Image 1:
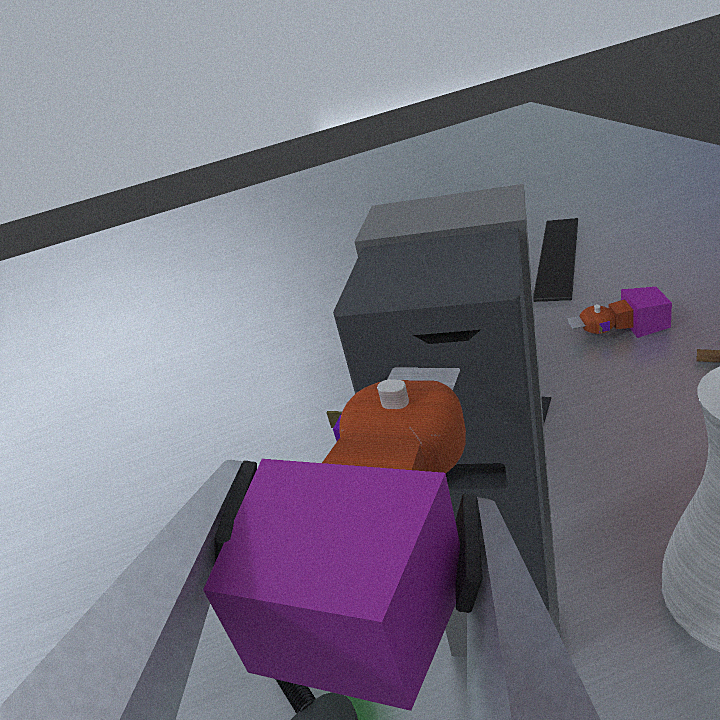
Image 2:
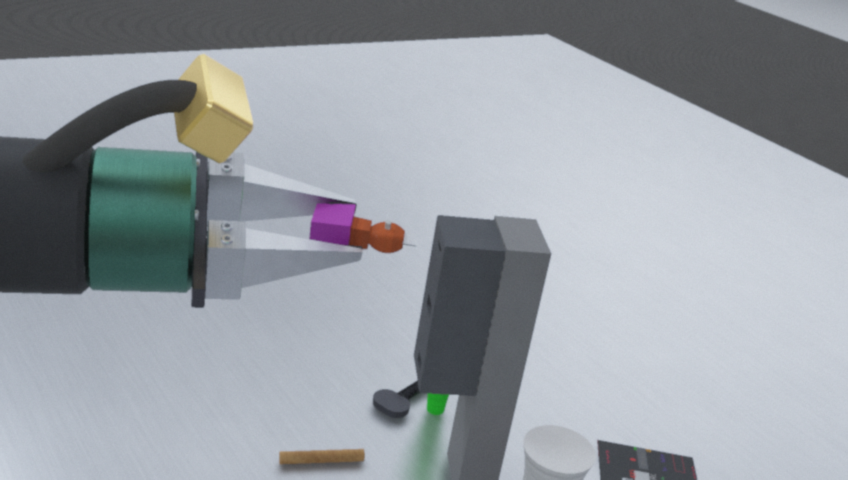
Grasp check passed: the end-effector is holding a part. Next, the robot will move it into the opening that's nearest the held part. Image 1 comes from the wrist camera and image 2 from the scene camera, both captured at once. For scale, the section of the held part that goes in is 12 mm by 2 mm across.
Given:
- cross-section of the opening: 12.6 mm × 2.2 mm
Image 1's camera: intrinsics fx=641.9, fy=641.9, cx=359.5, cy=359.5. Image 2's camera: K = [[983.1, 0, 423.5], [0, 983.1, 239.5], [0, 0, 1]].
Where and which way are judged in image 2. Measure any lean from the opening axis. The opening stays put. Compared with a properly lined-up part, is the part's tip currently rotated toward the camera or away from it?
The tip is rotated 8° toward the camera.
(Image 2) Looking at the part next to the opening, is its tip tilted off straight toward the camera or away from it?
Its tip is tilted off toward the camera.
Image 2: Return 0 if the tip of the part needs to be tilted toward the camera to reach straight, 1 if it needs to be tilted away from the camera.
1
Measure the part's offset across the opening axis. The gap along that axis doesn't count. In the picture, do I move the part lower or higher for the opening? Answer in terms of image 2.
Move it lower in the picture.
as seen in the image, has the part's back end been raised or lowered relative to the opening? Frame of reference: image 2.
it's been raised.
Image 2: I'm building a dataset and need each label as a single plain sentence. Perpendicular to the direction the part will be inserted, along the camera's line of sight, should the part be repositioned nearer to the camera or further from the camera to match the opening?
It should be repositioned nearer to the camera.
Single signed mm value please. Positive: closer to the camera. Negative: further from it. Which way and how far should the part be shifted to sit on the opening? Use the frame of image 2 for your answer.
2
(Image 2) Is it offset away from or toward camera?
Away
